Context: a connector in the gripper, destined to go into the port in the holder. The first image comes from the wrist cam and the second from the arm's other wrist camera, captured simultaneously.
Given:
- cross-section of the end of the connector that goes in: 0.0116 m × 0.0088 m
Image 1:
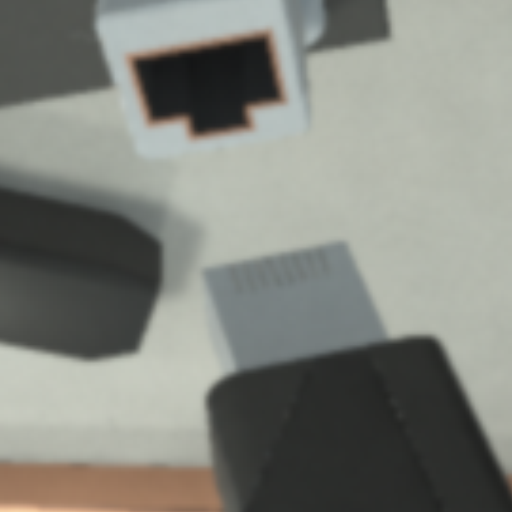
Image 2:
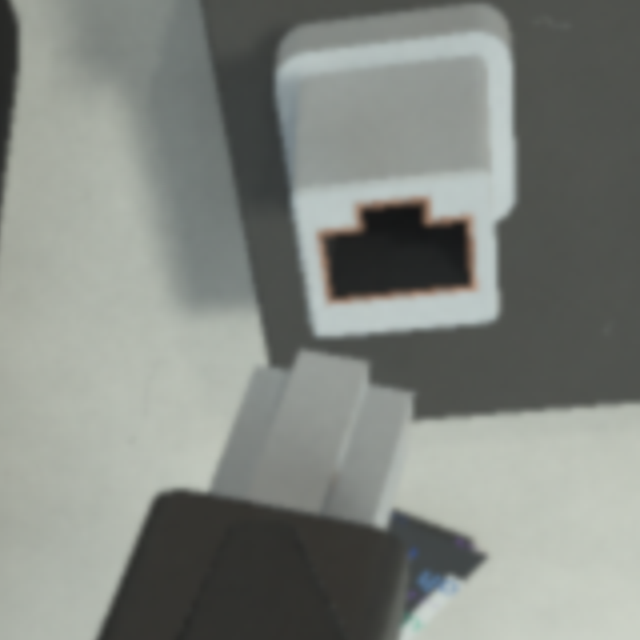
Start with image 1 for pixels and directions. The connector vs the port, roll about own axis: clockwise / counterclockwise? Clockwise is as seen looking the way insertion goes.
clockwise
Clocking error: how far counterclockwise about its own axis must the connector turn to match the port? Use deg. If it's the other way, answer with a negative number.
8
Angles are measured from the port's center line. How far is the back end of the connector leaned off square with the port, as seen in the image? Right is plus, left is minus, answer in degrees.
12°
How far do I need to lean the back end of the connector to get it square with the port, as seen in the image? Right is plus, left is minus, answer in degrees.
-12°
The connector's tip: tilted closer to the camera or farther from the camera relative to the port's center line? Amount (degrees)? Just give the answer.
farther, 3°
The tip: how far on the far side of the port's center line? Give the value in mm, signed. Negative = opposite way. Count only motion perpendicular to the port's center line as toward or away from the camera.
4
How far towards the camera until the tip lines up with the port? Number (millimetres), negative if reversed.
4
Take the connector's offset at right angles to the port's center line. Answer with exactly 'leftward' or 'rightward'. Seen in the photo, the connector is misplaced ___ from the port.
rightward
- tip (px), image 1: [275, 284]
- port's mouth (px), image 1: [207, 79]
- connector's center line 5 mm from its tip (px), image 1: [290, 325]
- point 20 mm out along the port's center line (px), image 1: [209, 235]
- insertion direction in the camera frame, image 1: [-0.04, -0.80, 0.59]
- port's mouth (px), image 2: [397, 260]
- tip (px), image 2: [333, 408]
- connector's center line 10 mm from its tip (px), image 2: [299, 510]
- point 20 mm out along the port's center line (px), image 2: [397, 431]
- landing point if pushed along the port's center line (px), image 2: [340, 220]
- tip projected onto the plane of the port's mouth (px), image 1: [266, 113]
